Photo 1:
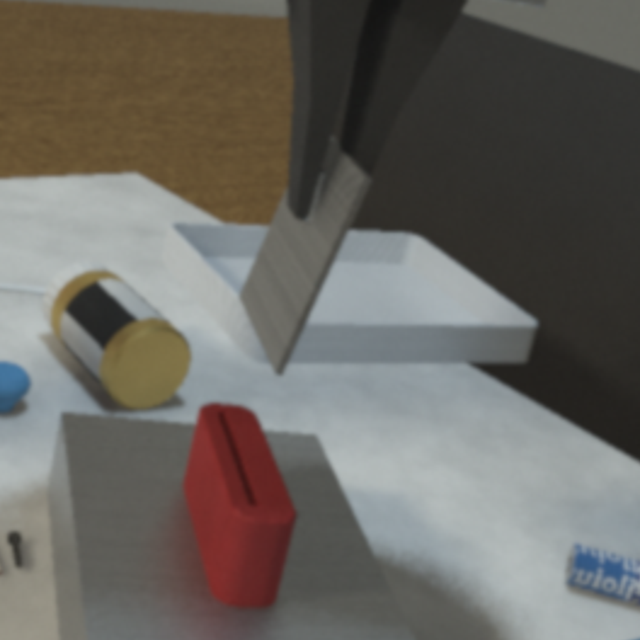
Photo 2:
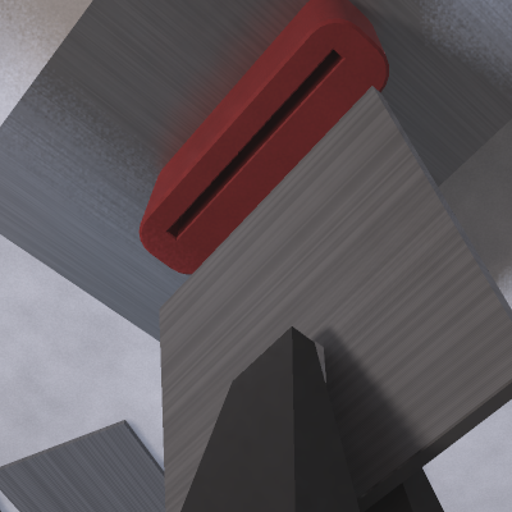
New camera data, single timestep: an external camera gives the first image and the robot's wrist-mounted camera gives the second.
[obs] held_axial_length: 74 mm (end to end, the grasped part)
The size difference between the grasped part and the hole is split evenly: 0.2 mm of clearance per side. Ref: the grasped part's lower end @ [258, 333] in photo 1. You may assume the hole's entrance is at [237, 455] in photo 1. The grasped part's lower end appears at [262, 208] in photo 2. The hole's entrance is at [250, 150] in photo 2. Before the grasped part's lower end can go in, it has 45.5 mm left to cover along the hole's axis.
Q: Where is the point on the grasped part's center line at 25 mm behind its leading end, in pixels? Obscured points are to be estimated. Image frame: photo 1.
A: [286, 272]

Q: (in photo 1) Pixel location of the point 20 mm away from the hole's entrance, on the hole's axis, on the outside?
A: [248, 406]

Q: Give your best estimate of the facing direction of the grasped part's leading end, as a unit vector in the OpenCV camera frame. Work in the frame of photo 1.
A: [-0.39, 0.89, 0.22]

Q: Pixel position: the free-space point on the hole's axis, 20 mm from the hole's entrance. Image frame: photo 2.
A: [246, 181]

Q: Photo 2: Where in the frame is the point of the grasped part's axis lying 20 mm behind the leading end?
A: [276, 267]

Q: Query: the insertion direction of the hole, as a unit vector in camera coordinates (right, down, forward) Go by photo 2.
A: [0.00, -0.49, 0.87]

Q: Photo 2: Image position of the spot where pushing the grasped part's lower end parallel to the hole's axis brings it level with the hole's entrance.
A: [267, 131]

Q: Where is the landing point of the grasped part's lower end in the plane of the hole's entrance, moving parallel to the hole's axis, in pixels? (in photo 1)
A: [233, 445]

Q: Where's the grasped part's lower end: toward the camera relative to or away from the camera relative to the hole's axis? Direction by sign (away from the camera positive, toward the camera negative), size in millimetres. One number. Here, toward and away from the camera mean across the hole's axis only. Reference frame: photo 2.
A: -6

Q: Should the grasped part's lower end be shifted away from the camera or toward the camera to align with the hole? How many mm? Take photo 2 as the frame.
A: 6 mm away

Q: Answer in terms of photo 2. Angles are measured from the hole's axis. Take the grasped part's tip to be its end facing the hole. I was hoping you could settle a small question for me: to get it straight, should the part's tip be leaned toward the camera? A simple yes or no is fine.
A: No

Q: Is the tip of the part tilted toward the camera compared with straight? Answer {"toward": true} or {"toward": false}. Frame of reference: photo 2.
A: {"toward": true}

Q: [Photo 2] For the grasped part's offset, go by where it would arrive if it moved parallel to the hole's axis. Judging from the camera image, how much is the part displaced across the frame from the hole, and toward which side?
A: 4 mm toward the right

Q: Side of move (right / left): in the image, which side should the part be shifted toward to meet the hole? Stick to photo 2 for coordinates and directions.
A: Left

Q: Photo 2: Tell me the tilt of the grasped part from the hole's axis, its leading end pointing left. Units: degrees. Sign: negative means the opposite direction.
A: 10

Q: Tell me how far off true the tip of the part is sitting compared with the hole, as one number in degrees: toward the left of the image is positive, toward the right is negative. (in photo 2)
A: 10°

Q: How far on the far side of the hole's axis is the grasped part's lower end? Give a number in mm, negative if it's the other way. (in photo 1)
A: 7
